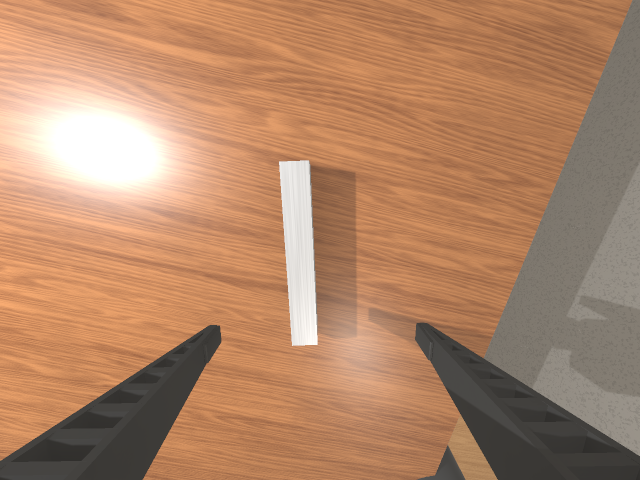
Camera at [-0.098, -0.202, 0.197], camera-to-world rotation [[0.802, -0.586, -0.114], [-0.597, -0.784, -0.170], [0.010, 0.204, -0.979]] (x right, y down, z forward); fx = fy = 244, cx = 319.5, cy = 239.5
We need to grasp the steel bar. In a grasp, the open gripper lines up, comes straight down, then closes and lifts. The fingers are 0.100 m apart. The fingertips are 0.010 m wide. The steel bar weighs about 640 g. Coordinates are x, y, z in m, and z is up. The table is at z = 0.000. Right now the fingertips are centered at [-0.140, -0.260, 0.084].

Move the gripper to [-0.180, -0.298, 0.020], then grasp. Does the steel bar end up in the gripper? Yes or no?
No

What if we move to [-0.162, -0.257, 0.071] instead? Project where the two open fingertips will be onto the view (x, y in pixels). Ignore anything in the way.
[198, 335] and [371, 333]

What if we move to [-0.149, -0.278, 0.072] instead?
[238, 351] and [410, 349]

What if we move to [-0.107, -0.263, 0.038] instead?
[287, 270] and [432, 269]

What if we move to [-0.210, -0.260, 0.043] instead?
[169, 352] and [310, 351]
